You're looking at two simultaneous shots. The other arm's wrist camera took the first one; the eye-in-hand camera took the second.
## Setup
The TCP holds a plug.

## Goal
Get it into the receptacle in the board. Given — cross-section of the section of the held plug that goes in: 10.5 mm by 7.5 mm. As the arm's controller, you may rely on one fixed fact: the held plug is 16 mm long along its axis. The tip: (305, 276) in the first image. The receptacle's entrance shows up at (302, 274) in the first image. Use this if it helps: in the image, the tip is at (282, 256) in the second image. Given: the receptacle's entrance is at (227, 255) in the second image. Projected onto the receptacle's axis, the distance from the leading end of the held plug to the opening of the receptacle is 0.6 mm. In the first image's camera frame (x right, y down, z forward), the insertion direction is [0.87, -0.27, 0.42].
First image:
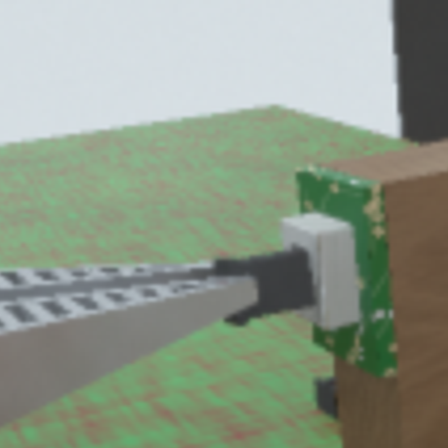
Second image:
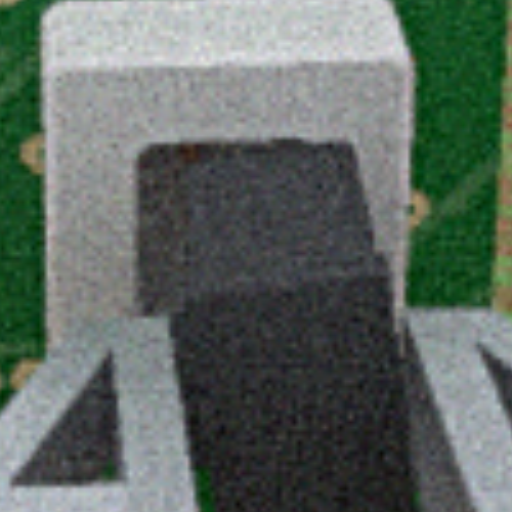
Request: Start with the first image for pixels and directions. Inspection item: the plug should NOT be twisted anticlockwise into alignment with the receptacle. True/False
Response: True
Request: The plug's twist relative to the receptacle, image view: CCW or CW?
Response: CCW
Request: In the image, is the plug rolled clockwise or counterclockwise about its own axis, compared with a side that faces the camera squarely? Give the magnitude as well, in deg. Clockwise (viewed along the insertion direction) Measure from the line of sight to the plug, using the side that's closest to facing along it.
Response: Unclear from this view: somewhere between 13 degrees clockwise and 22 degrees counterclockwise. I'd look again from closer, or from another side.
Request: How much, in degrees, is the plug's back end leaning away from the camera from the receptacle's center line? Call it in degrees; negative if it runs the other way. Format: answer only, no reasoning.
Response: +2
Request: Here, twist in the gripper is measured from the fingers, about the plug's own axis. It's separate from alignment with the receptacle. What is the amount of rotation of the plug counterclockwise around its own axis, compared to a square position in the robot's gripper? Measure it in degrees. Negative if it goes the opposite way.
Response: +8
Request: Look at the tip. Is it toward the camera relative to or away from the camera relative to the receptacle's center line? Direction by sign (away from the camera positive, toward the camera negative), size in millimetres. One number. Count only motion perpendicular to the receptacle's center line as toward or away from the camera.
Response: -2.3
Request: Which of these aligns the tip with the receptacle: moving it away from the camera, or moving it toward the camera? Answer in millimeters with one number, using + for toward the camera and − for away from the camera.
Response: -2.3
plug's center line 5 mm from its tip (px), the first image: (280, 281)
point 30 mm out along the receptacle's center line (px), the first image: (152, 308)
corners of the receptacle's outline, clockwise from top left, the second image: (135, 143), (320, 138), (315, 362), (137, 367)
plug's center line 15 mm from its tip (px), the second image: (303, 413)
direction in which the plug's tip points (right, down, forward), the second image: [0.07, -0.44, 0.89]
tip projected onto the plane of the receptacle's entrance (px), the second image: (280, 250)
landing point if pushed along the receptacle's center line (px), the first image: (308, 276)
